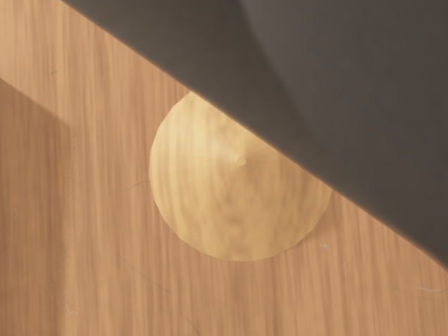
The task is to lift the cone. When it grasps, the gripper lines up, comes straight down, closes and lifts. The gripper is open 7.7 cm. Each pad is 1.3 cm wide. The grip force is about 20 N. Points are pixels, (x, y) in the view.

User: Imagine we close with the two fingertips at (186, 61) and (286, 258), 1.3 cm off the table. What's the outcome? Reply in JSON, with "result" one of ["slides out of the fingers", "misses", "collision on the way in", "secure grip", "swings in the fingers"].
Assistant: {"result": "slides out of the fingers"}
